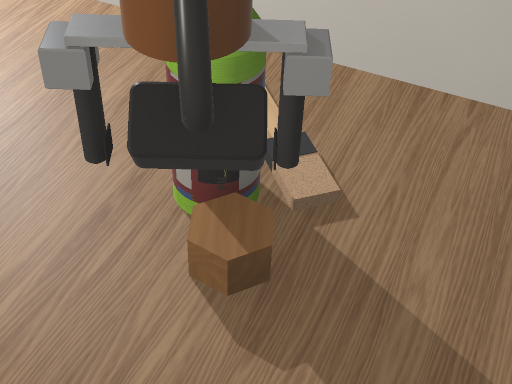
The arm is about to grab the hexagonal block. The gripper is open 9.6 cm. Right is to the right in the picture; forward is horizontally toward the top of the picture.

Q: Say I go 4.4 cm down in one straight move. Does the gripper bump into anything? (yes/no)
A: no
